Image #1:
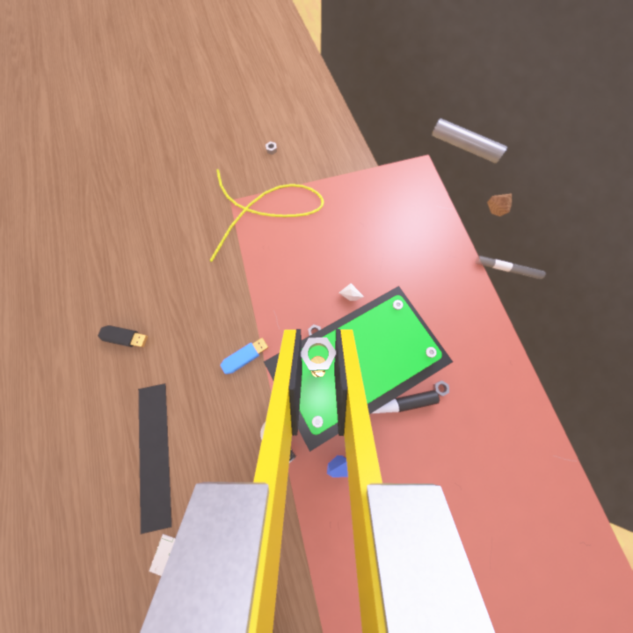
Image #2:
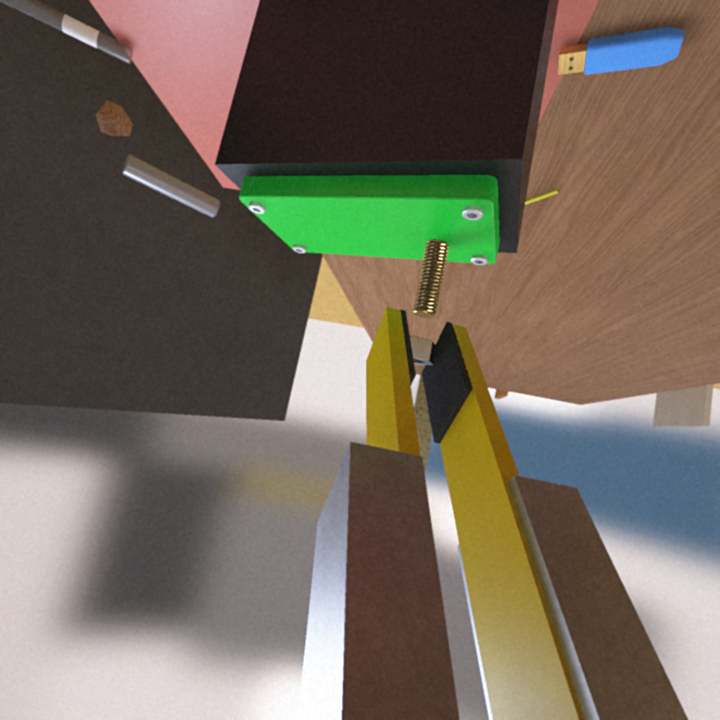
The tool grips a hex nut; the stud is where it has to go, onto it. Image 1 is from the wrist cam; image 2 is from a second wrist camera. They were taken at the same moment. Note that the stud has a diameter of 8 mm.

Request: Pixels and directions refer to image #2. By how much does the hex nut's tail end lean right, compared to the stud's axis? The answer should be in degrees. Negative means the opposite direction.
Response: 1

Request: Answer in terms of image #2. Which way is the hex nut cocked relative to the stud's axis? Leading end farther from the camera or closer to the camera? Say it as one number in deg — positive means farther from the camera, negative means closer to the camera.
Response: 0

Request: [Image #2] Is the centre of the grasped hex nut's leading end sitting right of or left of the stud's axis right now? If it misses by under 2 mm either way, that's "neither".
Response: neither

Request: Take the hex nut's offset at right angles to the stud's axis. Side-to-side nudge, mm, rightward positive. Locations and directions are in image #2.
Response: 0.9 mm

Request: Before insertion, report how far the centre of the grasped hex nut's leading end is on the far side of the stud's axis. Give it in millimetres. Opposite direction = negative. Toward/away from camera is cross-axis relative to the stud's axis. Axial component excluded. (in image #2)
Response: 2.6

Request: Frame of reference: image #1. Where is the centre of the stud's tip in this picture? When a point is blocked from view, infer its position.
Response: (318, 364)

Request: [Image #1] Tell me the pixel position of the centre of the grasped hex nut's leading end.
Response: (318, 355)

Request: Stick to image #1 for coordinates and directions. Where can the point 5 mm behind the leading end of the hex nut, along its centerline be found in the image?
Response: (318, 353)

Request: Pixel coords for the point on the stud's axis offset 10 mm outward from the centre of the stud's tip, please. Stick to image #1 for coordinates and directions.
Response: (318, 361)

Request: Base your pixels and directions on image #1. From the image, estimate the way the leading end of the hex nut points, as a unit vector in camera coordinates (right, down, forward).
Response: [0.02, 0.27, 0.96]

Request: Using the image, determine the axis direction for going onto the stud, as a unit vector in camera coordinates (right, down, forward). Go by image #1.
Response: [0.01, 0.28, 0.96]

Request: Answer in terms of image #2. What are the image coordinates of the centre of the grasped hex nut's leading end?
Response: (416, 340)

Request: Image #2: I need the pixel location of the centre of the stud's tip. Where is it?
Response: (424, 315)

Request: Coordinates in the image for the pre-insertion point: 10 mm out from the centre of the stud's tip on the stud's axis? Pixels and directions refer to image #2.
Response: (418, 344)

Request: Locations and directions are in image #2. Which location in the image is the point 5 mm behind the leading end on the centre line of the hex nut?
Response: (413, 355)

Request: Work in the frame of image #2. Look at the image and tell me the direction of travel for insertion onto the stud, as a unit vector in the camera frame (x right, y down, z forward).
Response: [0.20, -0.97, 0.13]

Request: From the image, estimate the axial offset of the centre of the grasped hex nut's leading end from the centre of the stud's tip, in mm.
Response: 8.6

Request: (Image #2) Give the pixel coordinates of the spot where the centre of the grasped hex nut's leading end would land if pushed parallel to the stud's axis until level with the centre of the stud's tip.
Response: (420, 316)

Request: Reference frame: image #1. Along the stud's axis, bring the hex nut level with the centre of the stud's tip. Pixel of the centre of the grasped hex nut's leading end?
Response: (318, 358)
